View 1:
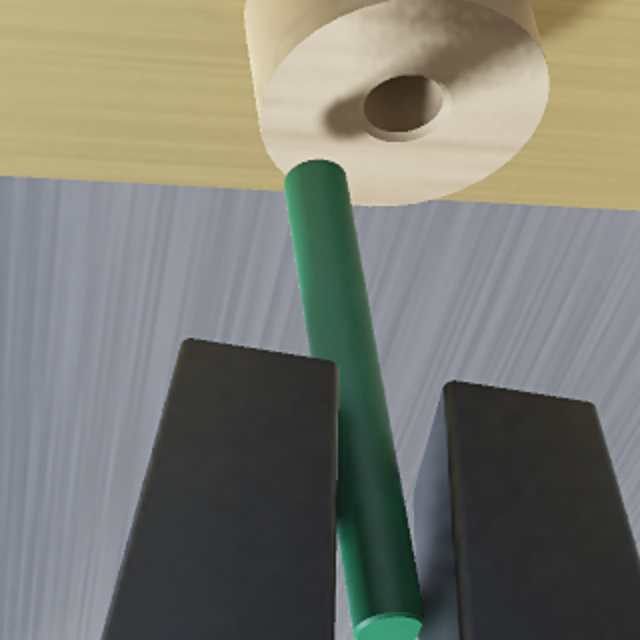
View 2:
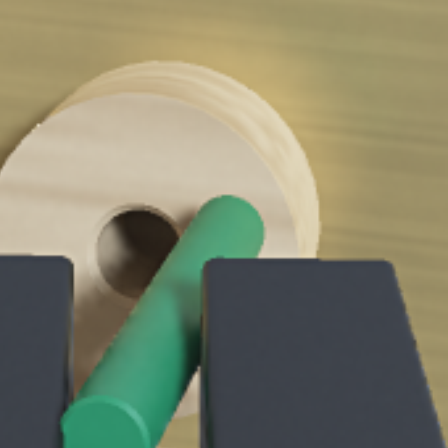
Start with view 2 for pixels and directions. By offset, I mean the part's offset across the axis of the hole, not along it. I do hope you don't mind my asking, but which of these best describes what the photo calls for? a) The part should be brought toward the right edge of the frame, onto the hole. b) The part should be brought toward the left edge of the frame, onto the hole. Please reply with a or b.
b
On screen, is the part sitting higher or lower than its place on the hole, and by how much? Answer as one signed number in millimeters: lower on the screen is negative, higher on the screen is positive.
+3.0 mm
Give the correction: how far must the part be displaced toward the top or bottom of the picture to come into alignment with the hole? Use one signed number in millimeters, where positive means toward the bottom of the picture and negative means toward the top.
+3.0 mm
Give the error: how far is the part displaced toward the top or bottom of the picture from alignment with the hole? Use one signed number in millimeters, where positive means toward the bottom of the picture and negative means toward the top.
-3.0 mm
